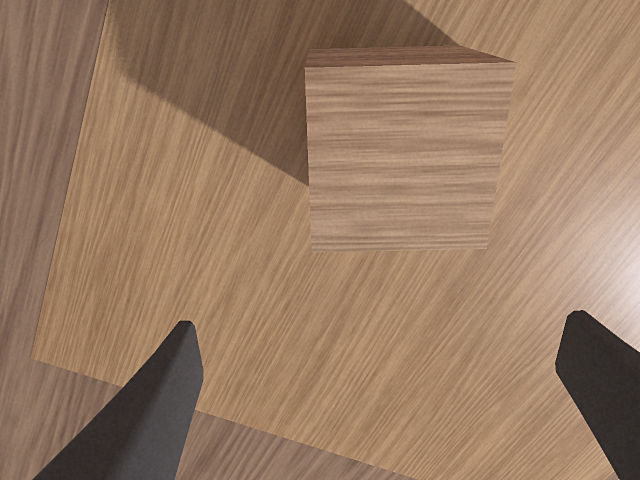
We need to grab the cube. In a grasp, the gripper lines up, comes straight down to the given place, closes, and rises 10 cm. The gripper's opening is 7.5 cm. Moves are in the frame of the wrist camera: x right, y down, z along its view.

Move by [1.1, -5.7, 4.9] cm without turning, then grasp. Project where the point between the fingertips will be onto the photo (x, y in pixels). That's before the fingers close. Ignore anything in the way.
[392, 128]

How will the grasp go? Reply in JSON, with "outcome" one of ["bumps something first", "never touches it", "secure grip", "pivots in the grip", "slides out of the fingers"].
{"outcome": "secure grip"}

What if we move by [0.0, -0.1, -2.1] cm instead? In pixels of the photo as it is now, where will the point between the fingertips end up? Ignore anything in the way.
[395, 369]

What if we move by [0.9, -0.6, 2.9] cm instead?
[399, 298]
